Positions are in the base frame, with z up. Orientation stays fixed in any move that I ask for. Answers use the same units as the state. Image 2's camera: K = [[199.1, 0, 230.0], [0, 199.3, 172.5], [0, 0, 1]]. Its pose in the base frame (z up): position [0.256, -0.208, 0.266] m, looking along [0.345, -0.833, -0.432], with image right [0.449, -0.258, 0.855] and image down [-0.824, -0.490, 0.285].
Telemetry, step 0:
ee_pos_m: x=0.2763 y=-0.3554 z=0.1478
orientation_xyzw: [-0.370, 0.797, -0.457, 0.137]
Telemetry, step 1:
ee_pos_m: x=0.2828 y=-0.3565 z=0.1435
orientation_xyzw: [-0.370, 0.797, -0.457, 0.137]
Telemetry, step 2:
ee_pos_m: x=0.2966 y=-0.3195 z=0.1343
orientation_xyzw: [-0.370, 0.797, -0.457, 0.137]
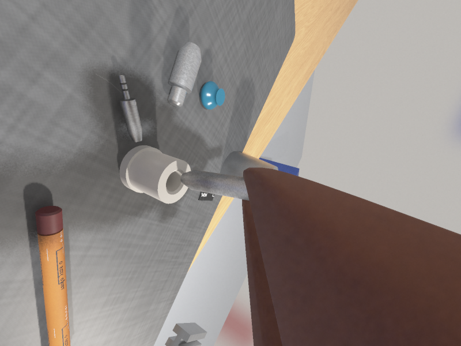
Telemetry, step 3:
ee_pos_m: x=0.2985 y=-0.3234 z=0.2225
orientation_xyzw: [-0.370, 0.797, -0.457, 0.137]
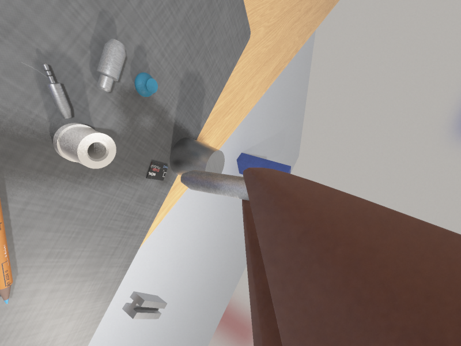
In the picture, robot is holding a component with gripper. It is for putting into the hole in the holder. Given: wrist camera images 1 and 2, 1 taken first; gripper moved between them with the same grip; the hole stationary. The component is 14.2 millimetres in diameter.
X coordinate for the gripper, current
0.2985 m
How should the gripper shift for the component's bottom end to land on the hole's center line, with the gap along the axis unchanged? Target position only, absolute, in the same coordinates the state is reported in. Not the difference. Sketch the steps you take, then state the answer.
Now at x=0.2985 y=-0.3234 z=0.2225
Move by x=-0.0073 y=0.0064 z=0.0000
x: 0.2985 - 0.0073 = 0.2912
y: -0.3234 + 0.0064 = -0.3170
z: 0.2225 + 0.0000 = 0.2225
So: x=0.2912 y=-0.3170 z=0.2225
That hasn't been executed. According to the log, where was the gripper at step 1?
x=0.2828 y=-0.3565 z=0.1435
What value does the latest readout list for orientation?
[-0.370, 0.797, -0.457, 0.137]
